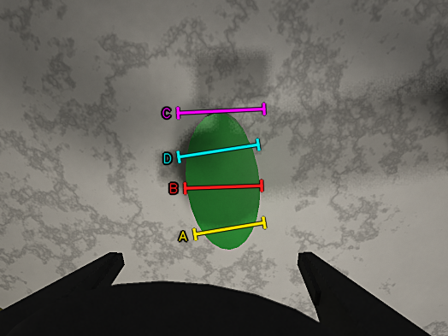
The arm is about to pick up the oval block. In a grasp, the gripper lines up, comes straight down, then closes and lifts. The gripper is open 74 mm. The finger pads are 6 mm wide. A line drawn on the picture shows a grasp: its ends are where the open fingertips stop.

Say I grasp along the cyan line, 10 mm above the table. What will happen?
It's held firmly, and lifts cleanly.
